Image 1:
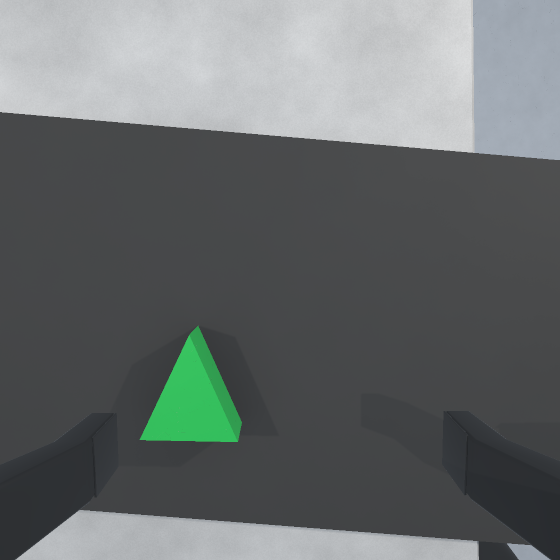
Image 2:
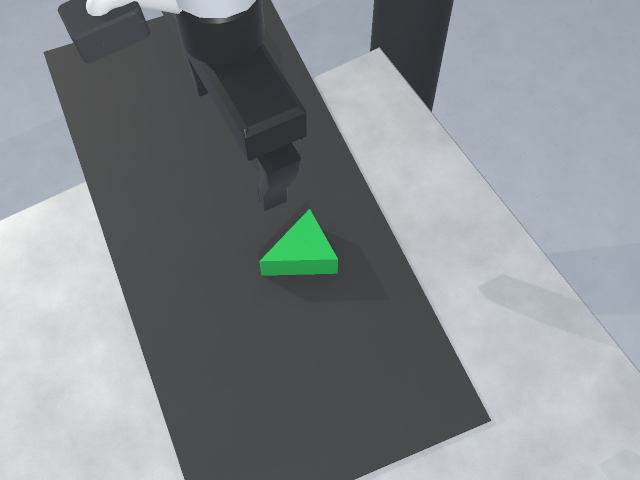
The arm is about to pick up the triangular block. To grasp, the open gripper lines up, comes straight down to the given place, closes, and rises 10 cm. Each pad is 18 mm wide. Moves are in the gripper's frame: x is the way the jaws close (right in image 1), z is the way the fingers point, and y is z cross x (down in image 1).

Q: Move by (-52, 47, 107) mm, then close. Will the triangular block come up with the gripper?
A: Yes.
